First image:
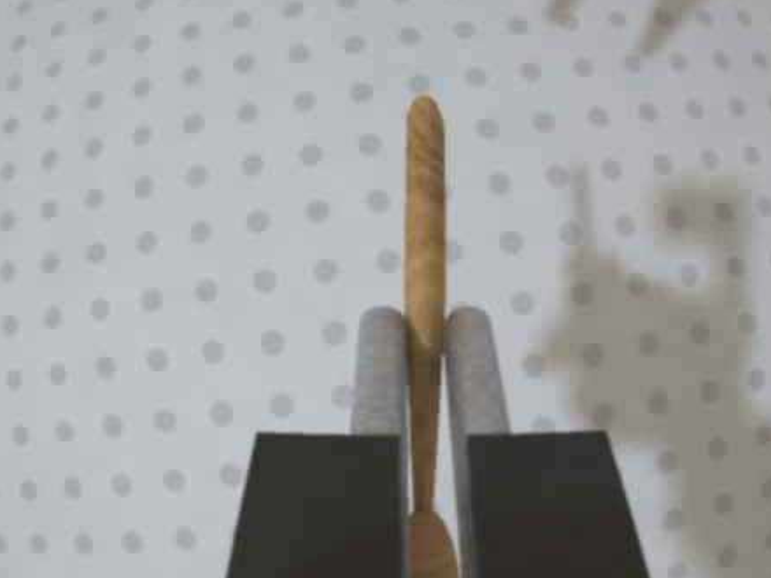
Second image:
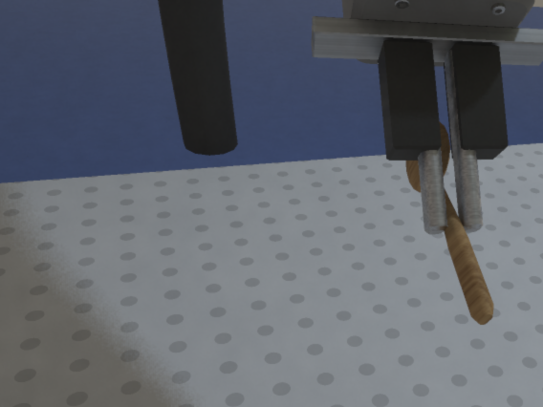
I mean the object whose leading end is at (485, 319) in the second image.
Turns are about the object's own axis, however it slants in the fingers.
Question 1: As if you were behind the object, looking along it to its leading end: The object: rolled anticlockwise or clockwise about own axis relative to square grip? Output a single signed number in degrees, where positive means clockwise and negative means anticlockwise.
-31
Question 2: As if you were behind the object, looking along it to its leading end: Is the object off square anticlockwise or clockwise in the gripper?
anticlockwise
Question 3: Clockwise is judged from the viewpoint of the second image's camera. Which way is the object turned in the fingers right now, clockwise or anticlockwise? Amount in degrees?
31° clockwise
